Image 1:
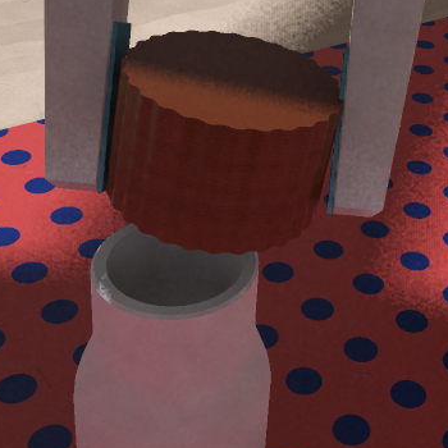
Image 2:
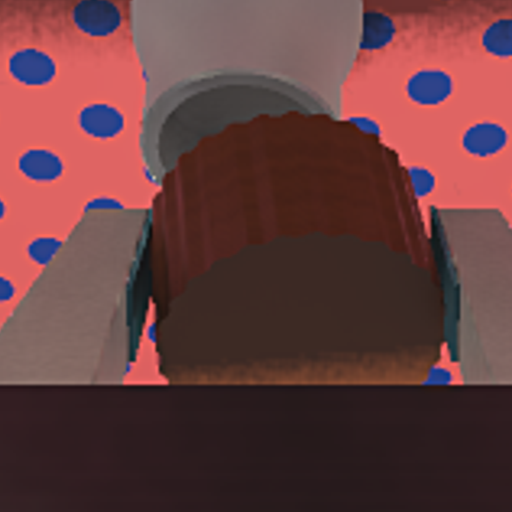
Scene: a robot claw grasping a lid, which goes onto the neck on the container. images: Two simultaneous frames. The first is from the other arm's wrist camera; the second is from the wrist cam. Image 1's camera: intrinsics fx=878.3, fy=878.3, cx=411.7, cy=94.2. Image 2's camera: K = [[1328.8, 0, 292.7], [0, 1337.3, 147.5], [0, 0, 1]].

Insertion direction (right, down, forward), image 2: [0.00, -0.67, 0.74]
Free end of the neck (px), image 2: (241,149)
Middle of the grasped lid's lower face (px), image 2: (283,218)
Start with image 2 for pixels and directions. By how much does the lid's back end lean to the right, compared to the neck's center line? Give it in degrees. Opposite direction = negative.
+7
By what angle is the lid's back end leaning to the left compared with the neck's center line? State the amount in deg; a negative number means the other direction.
-7
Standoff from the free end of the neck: 12 mm
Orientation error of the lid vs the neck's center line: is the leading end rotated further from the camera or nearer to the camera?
Further
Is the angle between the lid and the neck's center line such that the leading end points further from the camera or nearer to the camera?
Further
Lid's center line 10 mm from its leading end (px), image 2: (294,285)
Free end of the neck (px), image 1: (176,260)
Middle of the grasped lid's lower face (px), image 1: (214,191)
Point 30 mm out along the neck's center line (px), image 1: (179,72)
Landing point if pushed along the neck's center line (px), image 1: (212,259)
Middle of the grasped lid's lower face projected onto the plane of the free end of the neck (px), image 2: (284,143)
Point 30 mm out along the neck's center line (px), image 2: (232,361)
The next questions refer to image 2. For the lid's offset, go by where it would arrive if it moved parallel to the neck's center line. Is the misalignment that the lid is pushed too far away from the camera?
No
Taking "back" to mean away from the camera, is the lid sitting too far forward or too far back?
too far forward
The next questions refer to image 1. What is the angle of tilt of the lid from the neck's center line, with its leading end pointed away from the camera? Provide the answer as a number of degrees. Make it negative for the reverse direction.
-2
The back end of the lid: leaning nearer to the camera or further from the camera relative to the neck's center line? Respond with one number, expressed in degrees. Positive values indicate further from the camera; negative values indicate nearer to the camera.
+2
